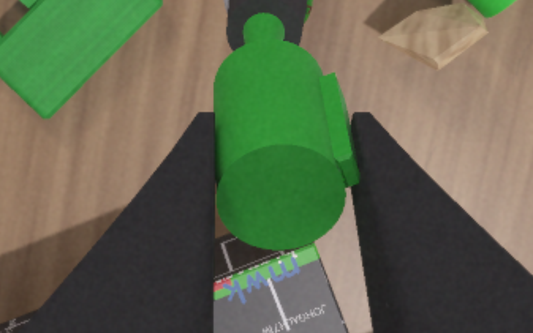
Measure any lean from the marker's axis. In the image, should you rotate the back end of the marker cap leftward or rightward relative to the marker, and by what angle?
Leftward, 6°

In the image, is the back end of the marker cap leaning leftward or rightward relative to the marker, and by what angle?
Rightward, 6°

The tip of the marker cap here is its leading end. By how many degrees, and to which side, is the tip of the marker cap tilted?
6° to the left

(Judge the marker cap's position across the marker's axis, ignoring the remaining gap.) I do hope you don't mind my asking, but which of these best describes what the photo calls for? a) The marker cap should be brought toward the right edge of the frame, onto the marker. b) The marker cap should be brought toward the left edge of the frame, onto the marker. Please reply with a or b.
b

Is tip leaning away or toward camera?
toward

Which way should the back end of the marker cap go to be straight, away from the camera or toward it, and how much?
Toward the camera, 5 degrees.
